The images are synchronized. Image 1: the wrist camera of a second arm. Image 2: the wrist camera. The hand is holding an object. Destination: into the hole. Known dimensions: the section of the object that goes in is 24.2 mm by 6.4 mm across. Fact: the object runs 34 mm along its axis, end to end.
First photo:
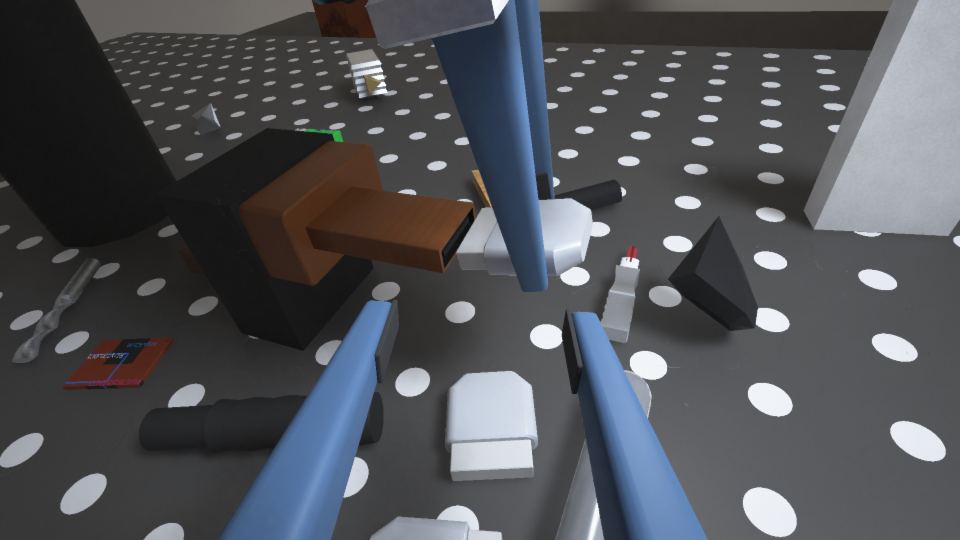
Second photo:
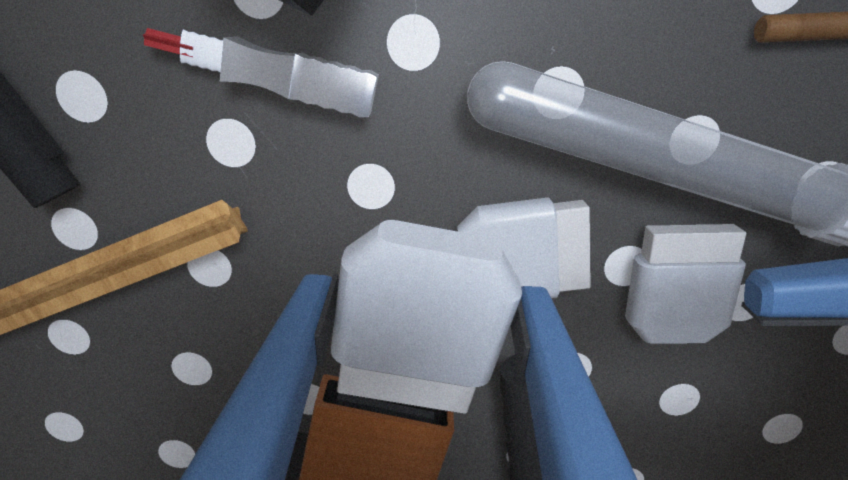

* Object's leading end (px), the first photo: (472, 237)
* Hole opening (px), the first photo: (459, 236)
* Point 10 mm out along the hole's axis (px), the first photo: (489, 241)
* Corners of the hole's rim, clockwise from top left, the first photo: (472, 206), (474, 223), (444, 268), (441, 251)
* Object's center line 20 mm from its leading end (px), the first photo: (535, 235)
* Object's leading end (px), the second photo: (403, 390)
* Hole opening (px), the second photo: (387, 402)
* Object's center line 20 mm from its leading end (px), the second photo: (423, 310)
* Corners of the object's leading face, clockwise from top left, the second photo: (342, 367), (466, 387), (467, 414), (336, 393)
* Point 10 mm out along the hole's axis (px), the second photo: (398, 361)
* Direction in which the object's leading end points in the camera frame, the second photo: [-0.18, 0.82, 0.54]
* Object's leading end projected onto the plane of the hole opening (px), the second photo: (397, 412)
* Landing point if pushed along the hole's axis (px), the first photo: (455, 234)

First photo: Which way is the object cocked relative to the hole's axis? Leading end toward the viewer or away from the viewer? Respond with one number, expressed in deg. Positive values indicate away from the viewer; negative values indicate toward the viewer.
4

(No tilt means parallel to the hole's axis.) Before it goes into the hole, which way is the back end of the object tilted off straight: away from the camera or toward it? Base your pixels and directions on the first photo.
The back end is tilted 4° toward the camera.

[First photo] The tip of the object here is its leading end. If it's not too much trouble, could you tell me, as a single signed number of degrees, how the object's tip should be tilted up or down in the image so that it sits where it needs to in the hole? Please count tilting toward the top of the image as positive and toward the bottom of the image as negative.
+9°

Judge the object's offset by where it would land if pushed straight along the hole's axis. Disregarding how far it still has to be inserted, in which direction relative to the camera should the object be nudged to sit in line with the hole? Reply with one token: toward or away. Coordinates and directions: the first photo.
away
